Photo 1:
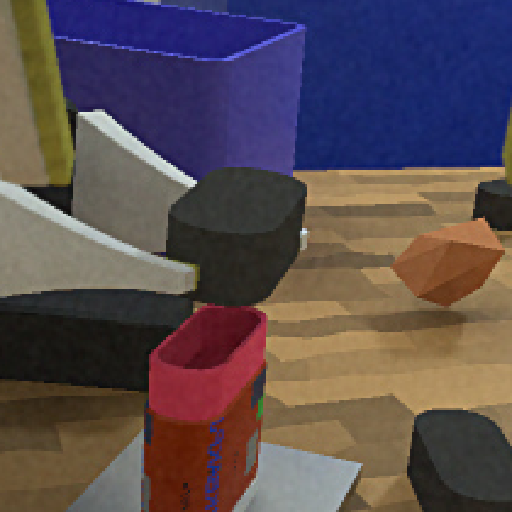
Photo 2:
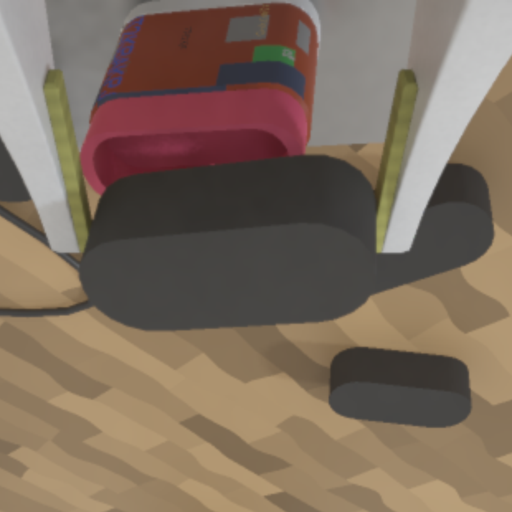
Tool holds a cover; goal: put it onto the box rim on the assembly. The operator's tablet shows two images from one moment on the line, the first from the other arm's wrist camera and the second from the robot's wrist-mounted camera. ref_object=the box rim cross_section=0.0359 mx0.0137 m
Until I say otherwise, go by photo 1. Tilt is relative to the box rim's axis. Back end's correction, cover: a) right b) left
b
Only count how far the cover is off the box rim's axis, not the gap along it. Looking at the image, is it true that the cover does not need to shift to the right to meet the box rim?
Yes
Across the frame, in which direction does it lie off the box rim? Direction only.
right
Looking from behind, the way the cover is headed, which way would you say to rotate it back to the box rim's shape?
Clockwise.
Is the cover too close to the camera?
No.
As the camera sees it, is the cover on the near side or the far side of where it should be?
the far side
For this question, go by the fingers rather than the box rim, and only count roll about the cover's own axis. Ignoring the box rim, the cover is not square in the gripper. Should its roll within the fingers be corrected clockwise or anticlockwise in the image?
Clockwise
